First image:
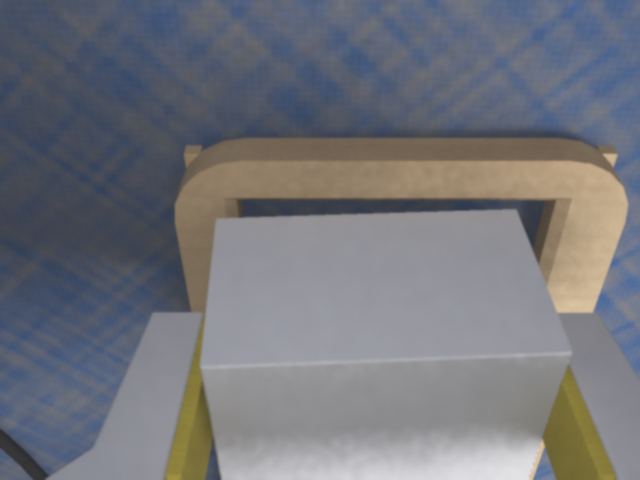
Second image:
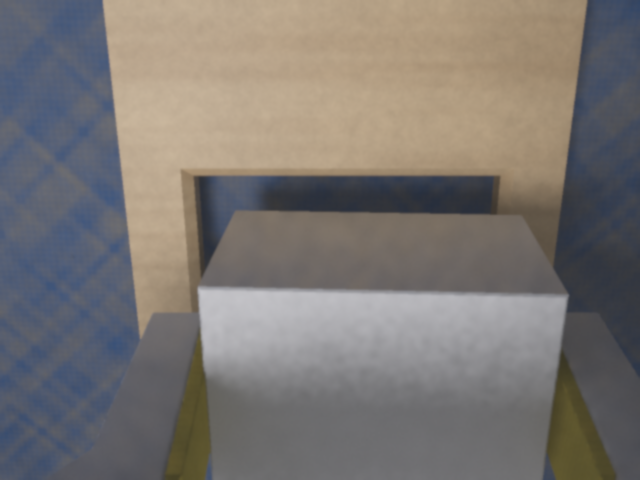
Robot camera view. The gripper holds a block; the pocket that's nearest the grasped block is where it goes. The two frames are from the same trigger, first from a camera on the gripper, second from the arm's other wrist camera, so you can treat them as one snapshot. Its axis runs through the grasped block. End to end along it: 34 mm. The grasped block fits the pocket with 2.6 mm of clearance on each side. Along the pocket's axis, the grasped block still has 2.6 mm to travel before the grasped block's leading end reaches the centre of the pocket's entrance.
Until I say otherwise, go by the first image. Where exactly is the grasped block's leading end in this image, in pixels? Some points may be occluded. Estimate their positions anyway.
x=363, y=285

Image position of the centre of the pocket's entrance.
x=390, y=287

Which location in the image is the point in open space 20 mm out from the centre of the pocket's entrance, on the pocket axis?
x=398, y=366

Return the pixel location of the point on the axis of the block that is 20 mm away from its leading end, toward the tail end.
x=373, y=365

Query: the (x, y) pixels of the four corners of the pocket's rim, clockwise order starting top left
x=235, y=206, x=559, y=206, x=518, y=354, x=251, y=354

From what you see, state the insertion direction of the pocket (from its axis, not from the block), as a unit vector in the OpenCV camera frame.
[0.00, -0.66, 0.75]

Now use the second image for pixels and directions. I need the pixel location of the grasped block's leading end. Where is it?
x=374, y=299

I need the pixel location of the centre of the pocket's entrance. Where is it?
x=346, y=278

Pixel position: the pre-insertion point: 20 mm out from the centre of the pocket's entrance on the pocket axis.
x=348, y=327

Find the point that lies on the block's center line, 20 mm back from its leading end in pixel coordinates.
x=376, y=351

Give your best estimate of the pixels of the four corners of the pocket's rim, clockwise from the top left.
x=191, y=178, x=502, y=178, x=484, y=369, x=205, y=369

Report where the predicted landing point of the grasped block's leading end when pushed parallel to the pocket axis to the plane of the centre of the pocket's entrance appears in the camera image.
x=374, y=293

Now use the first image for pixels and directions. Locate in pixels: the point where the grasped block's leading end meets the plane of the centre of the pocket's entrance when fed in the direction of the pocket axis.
x=363, y=276

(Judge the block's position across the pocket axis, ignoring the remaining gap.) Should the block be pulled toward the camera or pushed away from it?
pushed

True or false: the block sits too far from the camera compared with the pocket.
False

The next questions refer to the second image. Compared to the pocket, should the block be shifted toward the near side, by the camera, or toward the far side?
Toward the near side, 3.8 mm.

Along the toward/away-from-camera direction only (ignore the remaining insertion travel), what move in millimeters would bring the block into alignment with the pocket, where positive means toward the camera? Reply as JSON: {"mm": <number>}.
{"mm": 3.8}

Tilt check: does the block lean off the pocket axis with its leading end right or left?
right

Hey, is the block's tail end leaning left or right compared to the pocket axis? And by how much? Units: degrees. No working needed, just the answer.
2.8° left
